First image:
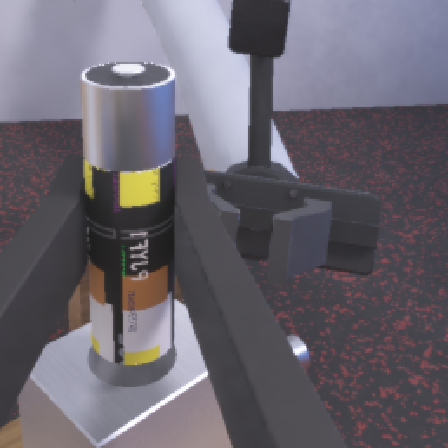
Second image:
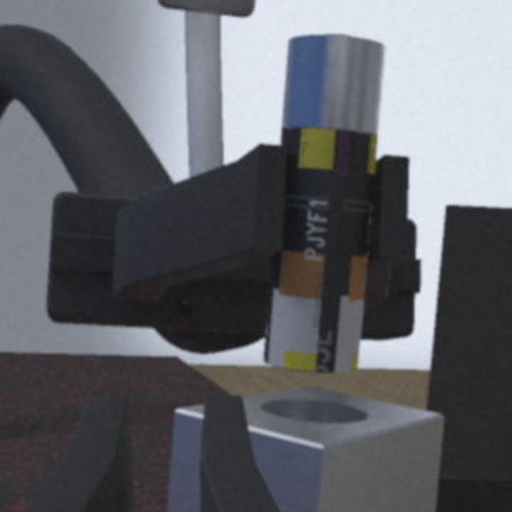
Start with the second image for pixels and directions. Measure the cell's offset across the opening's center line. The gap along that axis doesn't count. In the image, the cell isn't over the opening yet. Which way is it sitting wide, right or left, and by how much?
Left, 1.8 mm
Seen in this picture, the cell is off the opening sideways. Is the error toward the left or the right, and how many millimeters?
Toward the left, 1.8 mm
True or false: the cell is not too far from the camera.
False
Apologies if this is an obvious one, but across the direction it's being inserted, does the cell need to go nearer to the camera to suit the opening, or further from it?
nearer
